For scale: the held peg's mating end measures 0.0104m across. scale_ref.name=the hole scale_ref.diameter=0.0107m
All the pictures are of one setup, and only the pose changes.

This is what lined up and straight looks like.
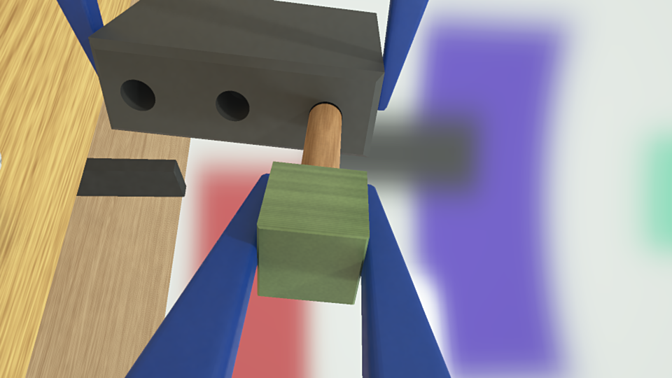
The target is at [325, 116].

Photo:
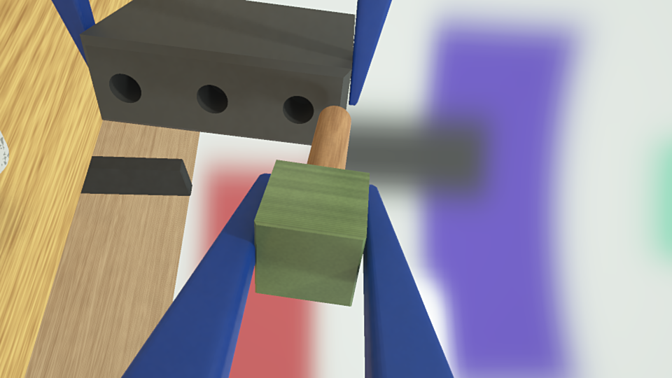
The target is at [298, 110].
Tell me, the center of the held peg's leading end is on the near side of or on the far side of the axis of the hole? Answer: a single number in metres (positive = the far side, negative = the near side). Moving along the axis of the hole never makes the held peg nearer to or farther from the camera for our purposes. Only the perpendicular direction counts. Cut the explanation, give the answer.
-0.005
